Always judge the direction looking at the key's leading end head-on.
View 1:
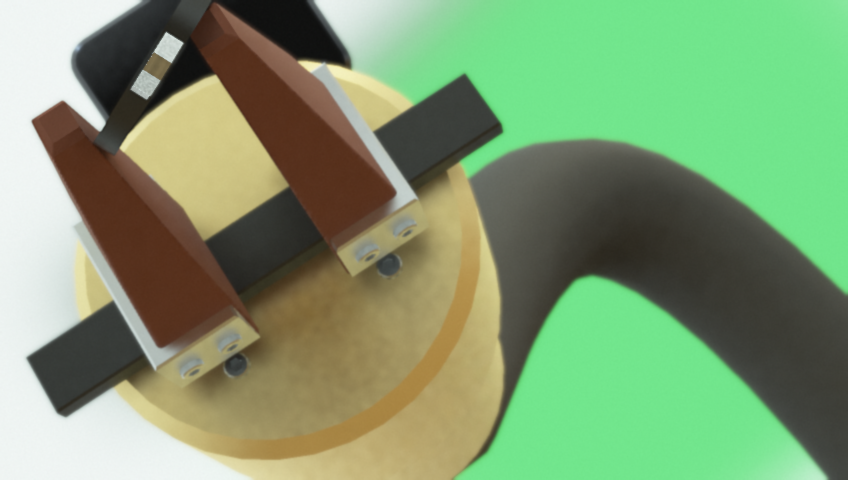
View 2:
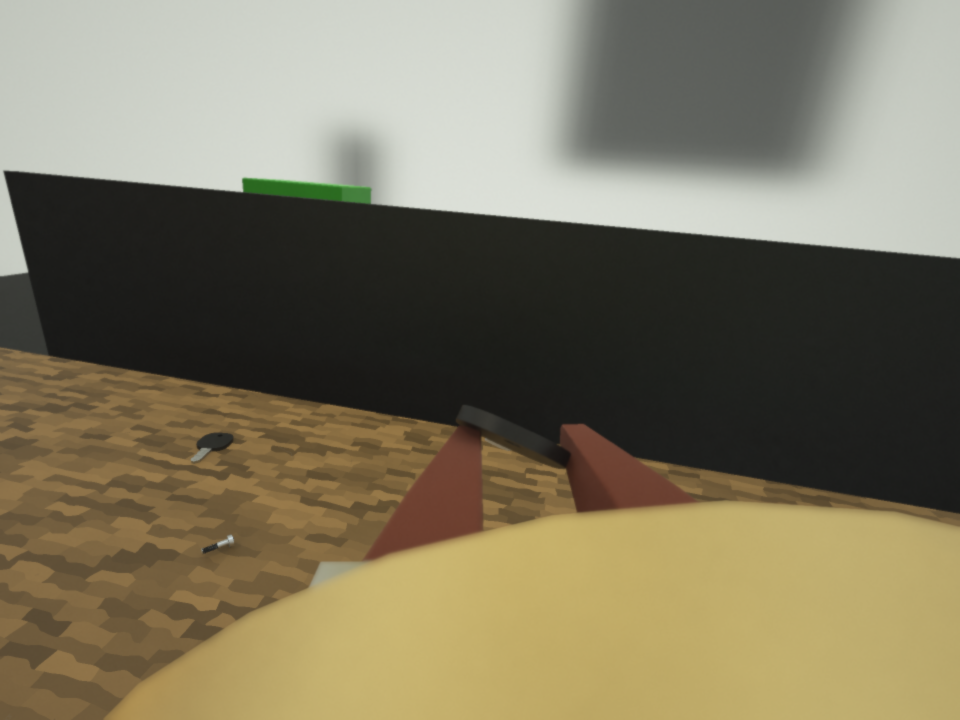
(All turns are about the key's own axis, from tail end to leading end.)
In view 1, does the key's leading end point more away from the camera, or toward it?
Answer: toward
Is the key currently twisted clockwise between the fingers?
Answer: no
